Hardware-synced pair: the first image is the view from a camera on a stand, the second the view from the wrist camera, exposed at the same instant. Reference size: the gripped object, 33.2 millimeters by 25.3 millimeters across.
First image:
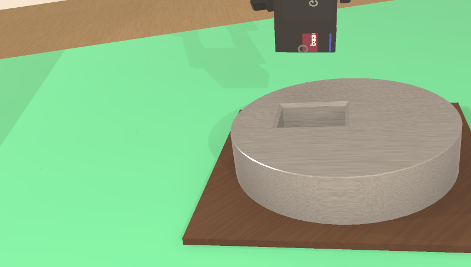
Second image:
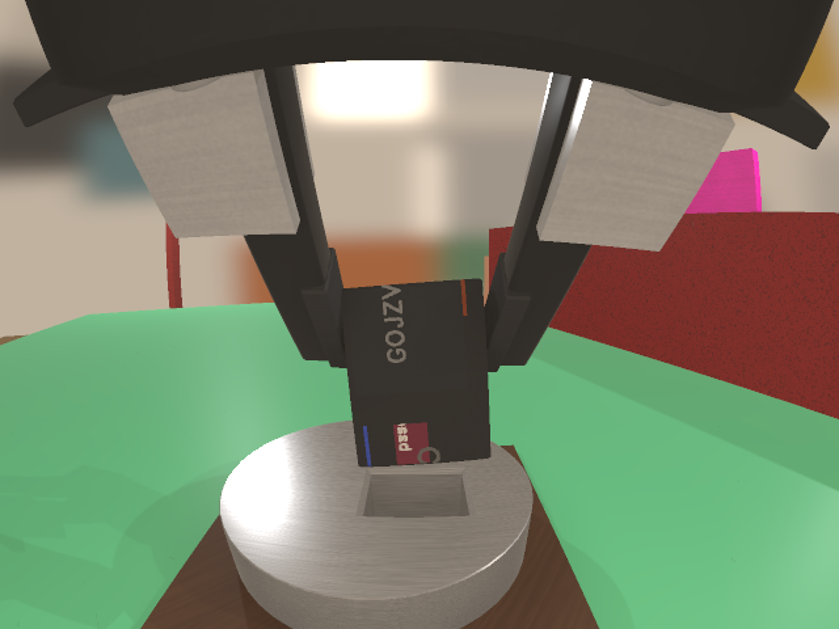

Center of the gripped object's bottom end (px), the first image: [306, 43]
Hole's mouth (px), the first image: [311, 114]
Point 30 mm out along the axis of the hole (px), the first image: [308, 63]
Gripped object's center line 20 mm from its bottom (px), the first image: [306, 10]
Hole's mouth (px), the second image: [416, 490]
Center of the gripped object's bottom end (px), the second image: [424, 446]
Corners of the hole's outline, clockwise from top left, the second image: [371, 470], [461, 469], [470, 512], [362, 512]
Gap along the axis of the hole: 33.0 mm
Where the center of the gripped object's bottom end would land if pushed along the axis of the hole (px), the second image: [424, 534]
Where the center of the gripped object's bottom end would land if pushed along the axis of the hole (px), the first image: [309, 96]
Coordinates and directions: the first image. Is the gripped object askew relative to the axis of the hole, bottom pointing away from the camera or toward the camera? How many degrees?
Away, 6 deg
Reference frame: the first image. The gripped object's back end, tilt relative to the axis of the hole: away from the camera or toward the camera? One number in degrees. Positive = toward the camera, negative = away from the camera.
6
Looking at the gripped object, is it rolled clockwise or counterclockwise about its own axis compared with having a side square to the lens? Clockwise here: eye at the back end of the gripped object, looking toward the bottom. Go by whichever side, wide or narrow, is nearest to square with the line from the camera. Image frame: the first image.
Clockwise
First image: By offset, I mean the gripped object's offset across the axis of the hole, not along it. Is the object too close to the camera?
No.
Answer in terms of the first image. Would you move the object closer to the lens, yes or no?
Yes
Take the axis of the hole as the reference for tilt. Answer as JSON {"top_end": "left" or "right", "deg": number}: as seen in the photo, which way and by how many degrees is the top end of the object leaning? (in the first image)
{"top_end": "right", "deg": 3}
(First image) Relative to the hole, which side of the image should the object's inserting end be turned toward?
Right
